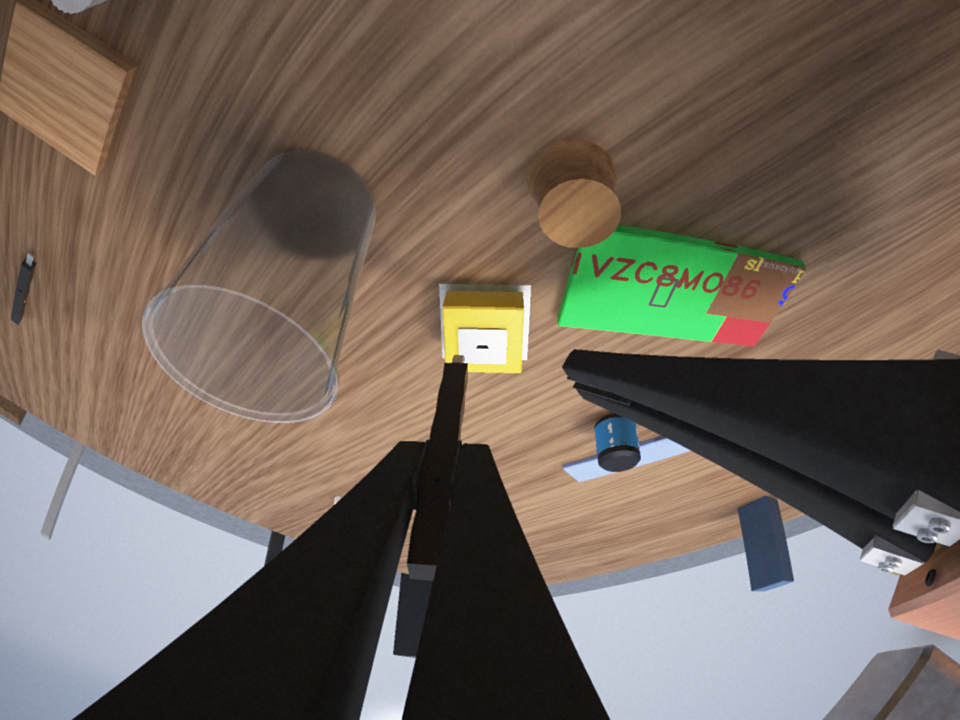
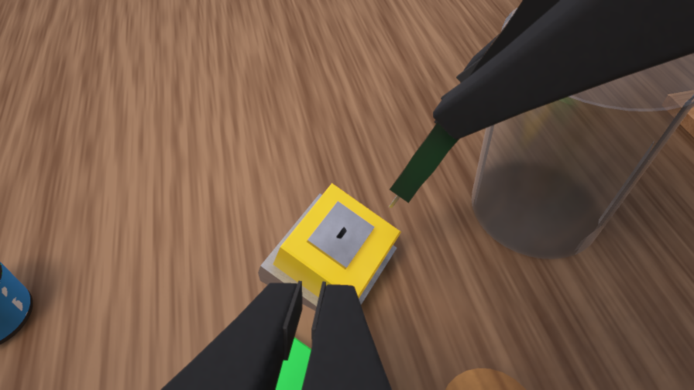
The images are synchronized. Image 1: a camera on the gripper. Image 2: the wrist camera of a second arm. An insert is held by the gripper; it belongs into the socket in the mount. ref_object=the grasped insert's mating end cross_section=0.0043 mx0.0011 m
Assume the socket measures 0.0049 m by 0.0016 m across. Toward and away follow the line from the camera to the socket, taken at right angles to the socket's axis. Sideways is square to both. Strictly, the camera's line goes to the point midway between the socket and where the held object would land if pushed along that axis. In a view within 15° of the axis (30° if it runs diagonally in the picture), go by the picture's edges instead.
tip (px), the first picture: (458, 356)
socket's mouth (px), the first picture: (482, 347)
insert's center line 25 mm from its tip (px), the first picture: (451, 400)
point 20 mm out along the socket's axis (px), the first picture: (480, 376)
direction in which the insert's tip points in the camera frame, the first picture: [0.05, -0.53, 0.85]
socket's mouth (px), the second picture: (342, 233)
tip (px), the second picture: (393, 203)
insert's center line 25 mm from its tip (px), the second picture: (428, 156)
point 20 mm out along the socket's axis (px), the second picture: (360, 203)
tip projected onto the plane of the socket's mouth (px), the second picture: (372, 231)
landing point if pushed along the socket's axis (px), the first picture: (463, 329)
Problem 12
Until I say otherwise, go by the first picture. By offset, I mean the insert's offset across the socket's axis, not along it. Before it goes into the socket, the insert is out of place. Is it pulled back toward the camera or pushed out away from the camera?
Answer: Pulled back
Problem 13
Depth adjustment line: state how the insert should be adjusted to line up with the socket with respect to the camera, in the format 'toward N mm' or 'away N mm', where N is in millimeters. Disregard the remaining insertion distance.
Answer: away 7 mm
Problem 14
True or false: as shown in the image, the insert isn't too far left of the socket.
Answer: False
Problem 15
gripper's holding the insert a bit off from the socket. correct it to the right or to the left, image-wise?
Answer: to the right
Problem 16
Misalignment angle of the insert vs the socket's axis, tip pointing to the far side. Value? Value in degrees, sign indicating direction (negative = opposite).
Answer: 0
